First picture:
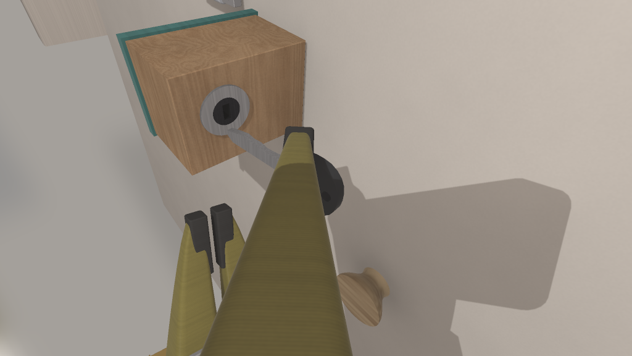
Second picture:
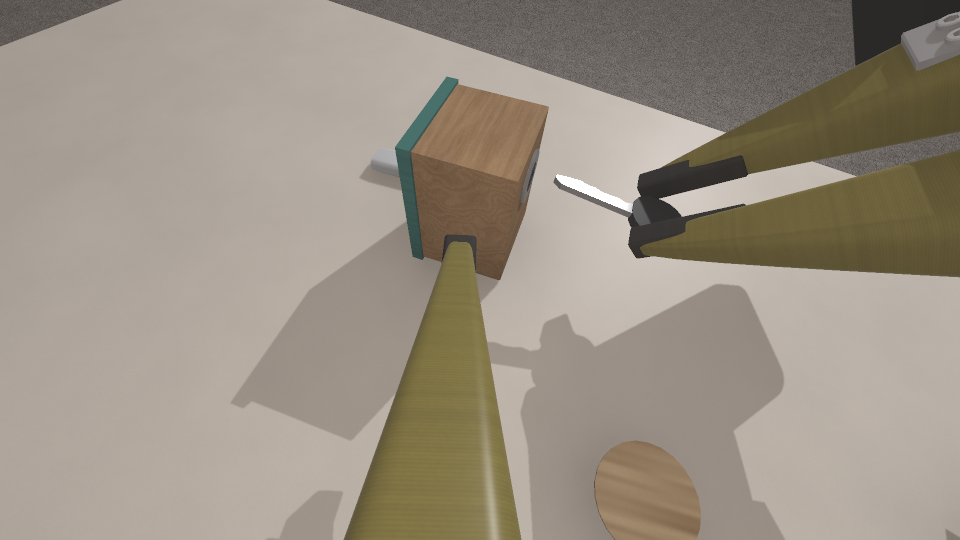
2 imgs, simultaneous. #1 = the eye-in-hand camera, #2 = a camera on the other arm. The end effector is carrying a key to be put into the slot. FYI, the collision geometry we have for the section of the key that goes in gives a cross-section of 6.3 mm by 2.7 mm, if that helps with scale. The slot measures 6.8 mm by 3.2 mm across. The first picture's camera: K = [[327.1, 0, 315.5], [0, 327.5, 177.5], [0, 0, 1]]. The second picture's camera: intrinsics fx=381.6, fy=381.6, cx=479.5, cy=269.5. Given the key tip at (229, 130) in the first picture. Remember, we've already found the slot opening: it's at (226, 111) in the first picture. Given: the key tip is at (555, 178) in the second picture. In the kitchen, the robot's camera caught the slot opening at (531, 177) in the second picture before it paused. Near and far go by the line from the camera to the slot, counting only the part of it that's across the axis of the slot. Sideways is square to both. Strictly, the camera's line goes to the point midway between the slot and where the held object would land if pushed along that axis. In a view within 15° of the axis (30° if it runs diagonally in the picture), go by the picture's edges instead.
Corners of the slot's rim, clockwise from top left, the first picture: (222, 105), (229, 103), (231, 117), (224, 119)
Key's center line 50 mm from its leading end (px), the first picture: (330, 194)
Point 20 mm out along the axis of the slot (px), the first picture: (254, 135)
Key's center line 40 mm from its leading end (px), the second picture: (648, 217)
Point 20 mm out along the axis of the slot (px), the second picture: (579, 190)
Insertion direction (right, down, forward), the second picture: [-0.94, -0.30, 0.14]
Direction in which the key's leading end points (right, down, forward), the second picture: [-0.92, -0.39, 0.01]
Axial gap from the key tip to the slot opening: 10 mm
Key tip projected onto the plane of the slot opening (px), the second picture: (531, 171)
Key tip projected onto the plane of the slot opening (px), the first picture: (217, 119)

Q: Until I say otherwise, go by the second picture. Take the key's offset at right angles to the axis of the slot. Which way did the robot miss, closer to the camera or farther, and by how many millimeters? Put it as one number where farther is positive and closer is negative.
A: -5 mm

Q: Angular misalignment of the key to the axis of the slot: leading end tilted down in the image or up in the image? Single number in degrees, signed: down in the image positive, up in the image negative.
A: -7.1

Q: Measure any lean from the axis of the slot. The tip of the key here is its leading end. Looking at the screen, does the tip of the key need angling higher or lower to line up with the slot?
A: Lower

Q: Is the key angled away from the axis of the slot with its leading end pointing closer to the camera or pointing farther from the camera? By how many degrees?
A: Closer, 5.9°

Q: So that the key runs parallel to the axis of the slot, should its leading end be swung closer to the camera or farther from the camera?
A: Farther

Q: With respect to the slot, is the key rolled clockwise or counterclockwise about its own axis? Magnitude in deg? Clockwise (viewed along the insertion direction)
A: Clockwise, 2.6°

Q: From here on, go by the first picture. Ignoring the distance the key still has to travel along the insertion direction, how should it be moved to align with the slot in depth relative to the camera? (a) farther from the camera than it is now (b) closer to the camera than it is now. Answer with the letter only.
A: a

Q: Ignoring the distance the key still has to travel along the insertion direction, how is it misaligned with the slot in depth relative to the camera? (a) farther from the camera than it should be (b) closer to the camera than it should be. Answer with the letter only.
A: b
